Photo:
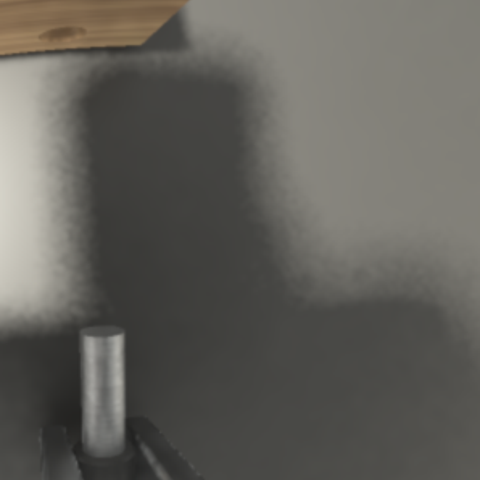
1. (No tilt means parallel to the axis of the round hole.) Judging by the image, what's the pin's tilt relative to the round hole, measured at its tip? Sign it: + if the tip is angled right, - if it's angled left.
4°
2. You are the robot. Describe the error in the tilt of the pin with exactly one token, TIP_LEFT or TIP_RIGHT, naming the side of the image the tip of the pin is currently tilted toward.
TIP_RIGHT
